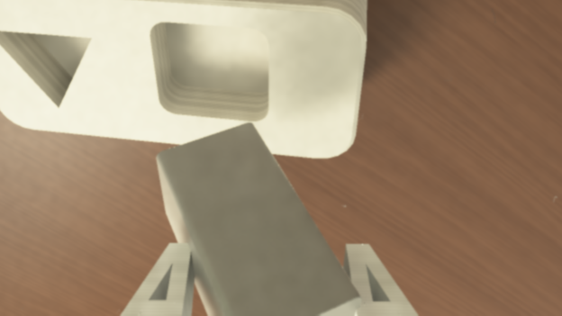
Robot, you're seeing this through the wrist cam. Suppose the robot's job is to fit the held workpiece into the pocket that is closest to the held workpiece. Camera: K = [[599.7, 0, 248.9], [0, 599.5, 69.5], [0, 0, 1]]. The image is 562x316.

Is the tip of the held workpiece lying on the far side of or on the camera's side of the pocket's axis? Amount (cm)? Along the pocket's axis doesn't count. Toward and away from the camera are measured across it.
Far side, 1.10 cm

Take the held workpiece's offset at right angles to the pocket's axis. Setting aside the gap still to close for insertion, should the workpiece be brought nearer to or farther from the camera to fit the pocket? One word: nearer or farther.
nearer

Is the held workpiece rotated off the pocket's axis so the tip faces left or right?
Left

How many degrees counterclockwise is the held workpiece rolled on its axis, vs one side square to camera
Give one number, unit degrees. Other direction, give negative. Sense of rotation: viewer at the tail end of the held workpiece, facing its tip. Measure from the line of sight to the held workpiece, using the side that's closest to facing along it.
-14
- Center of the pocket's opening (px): (210, 74)
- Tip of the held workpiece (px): (208, 169)
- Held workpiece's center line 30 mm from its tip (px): (260, 272)
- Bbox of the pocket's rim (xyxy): [147, 20, 268, 123]
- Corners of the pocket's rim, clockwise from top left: (147, 20), (268, 29), (268, 123), (160, 112)
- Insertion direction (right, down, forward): [0.16, -0.60, 0.79]
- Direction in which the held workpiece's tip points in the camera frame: [-0.41, -0.60, 0.69]
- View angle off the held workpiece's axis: 53°
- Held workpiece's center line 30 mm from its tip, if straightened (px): (176, 277)
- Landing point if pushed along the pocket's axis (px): (225, 111)
